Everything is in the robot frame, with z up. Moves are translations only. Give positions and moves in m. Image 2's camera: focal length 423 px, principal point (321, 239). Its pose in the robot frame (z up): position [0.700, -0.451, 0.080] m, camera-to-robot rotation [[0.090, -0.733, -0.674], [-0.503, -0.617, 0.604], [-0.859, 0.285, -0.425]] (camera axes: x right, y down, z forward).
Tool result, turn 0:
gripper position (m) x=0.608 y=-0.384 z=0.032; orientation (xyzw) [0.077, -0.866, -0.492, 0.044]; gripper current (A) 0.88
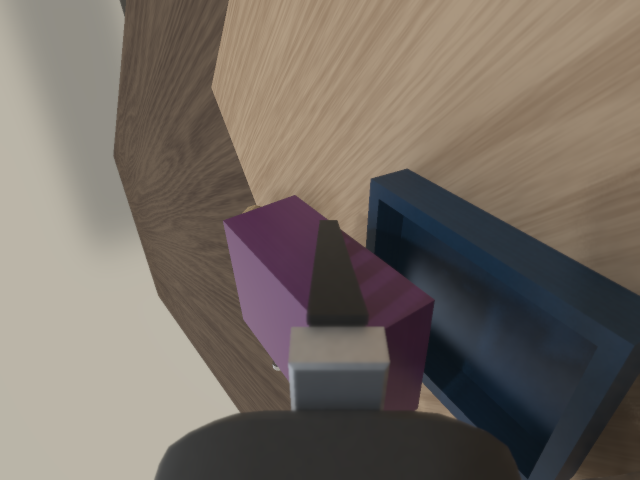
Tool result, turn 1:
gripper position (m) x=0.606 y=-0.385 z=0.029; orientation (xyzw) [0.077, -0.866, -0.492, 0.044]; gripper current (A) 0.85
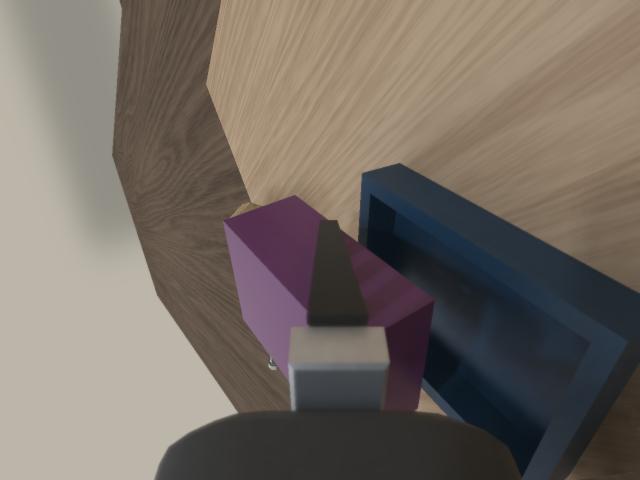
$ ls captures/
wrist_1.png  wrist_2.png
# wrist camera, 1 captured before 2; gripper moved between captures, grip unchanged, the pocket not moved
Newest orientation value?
[0.077, -0.866, -0.492, 0.044]
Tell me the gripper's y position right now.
-0.385 m
